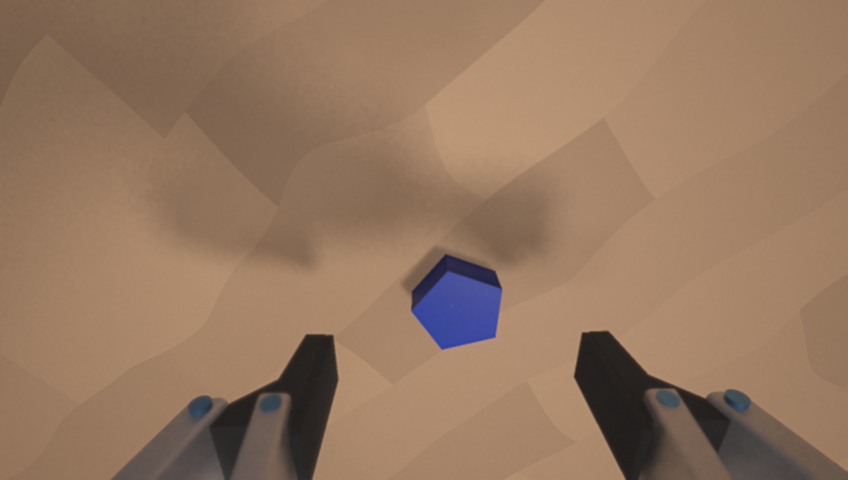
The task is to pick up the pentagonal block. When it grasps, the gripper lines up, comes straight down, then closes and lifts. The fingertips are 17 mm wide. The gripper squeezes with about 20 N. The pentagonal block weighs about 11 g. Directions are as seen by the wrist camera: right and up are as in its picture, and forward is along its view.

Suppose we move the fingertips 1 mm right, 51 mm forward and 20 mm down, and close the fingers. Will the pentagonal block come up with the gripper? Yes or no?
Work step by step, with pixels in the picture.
Open fingertips: (365, 369) and (531, 367)
Their height above the table: 10 mm
Way in: clear.
Between the pads: nothing. They close 5 mm to the side of it.
Answer: No
